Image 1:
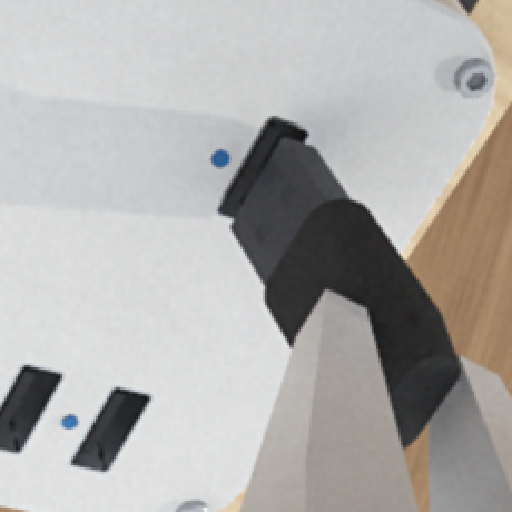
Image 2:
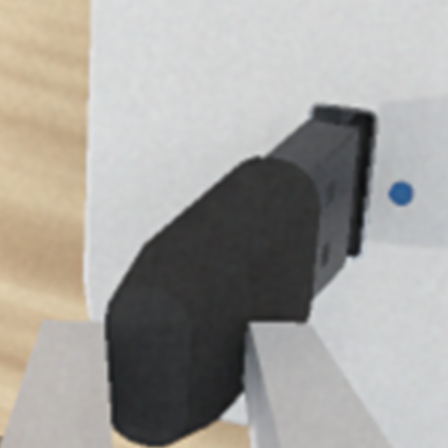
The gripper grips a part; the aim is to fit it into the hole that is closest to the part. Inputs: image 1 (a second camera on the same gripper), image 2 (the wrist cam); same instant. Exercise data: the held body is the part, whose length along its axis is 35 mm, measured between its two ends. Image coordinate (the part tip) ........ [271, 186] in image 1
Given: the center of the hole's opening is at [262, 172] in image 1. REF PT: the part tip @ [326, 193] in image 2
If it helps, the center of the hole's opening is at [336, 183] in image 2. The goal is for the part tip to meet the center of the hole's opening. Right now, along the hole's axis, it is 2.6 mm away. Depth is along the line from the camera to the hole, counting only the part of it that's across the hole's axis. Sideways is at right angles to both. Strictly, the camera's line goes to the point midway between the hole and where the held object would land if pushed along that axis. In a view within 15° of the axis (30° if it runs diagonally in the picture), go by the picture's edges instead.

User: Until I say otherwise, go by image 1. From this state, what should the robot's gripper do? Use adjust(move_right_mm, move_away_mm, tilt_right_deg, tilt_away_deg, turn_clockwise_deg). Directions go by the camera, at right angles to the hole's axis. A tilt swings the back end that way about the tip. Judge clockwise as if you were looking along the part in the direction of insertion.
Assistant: adjust(-0.1, -0.2, -4, -6, 0)
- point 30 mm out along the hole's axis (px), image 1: [348, 344]
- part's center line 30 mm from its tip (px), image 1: [389, 371]
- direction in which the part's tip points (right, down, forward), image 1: [-0.38, -0.66, 0.65]
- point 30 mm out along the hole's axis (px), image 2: [238, 335]
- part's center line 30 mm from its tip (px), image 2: [175, 339]
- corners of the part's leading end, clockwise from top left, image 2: [305, 118], [359, 128], [346, 267], [294, 256]
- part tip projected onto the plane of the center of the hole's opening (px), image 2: [333, 182]
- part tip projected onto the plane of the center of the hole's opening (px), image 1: [264, 173]
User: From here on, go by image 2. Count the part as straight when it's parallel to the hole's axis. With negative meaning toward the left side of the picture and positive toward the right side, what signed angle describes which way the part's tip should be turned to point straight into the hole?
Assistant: -7°
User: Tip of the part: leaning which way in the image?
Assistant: Right
